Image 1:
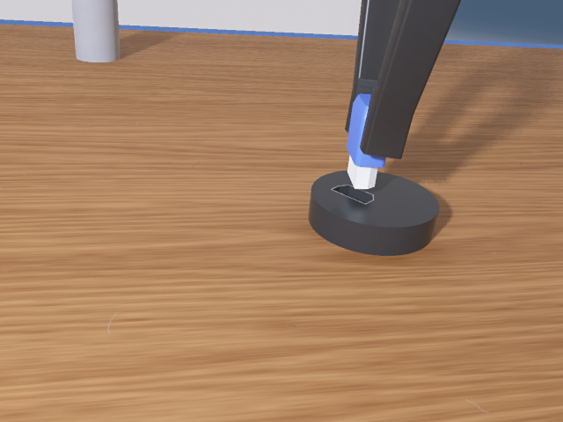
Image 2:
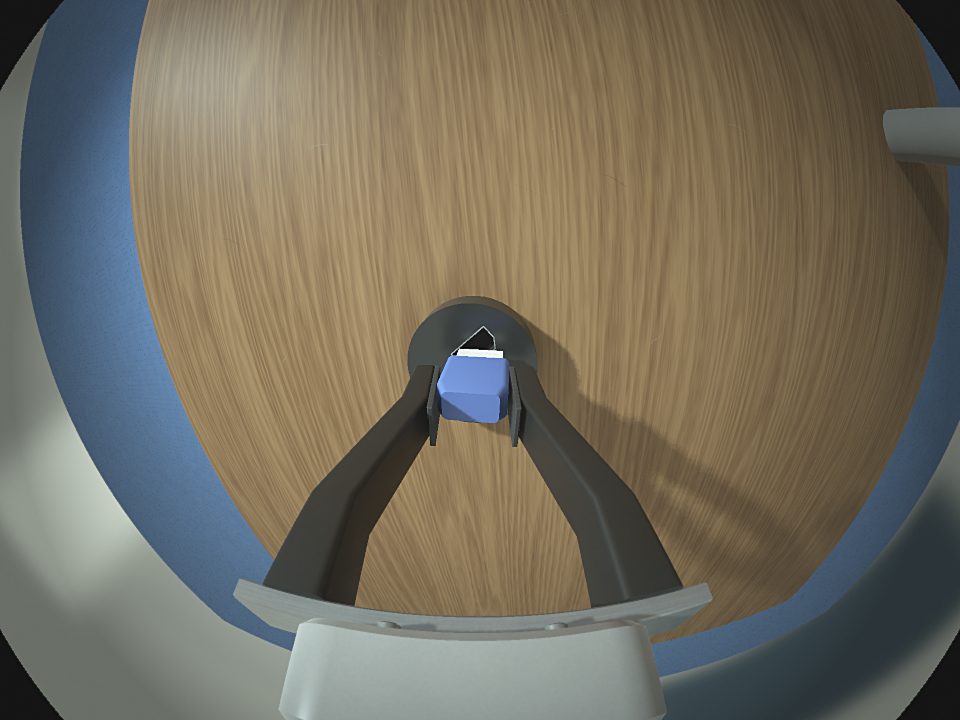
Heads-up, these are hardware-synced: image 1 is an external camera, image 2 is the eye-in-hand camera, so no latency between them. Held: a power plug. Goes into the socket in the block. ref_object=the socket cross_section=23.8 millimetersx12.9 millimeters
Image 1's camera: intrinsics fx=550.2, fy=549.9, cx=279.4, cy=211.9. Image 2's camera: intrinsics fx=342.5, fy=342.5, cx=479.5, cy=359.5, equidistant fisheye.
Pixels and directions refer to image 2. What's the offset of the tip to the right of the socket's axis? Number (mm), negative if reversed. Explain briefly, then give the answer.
Tip at [480, 360], socket at [475, 349]
Gap along the axis ≈ 6.6 mm
Pushed straight in, it lands at [481, 355]
Its miss has a component of 7.7 px to the right
Scale that way ≈ 1.82 px/mm
Offset = 7.7 / 1.82 = 4.2 mm
Final answer: 4.2

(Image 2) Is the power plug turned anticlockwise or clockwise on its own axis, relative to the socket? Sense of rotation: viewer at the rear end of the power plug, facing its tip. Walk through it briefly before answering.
Across its tip, its midline runs from [459, 359] to [502, 361]
Matched to the socket, that would run from [465, 373] to [497, 347]
So it's rolled about 44° clockwise
Final answer: Clockwise

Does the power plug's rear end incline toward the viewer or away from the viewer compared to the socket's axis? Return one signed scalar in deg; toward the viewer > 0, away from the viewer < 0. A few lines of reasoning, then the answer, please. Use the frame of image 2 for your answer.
If it were straight, the power plug would be seen about 24° from end-on
It's seen about 24° from end-on
Its rear end leans 24 - 24 = 0°
Final answer: 0

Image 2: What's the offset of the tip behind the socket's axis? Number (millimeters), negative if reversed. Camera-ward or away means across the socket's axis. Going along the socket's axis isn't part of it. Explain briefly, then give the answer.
Image 2: tip at [480, 360], socket at [475, 349]
Image 1: tip at [361, 180], socket at [354, 193]
Let g be the gap along the axis, d the offset away from image 2's camera, and s the offset to the right in image 2
s ≈ 4.2 mm
In image 2 it looks 5.0 mm out along the axis: 0.38 g + 0.92 d - 0.03 s = 5.0
In image 1 it looks 7.8 mm out along the axis: 0.91 g + 0.02 d + 0.42 s = 7.8
Solving: g = 6.6 mm, d = 2.9 mm
Final answer: 2.9
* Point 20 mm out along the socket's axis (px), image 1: [359, 161]
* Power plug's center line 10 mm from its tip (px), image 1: [363, 164]
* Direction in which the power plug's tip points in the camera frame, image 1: [-0.08, 0.88, 0.47]
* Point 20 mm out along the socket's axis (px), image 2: [471, 364]
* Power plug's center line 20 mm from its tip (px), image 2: [477, 377]
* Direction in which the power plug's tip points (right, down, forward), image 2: [0.09, -0.40, 0.91]
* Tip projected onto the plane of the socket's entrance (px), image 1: [359, 190]
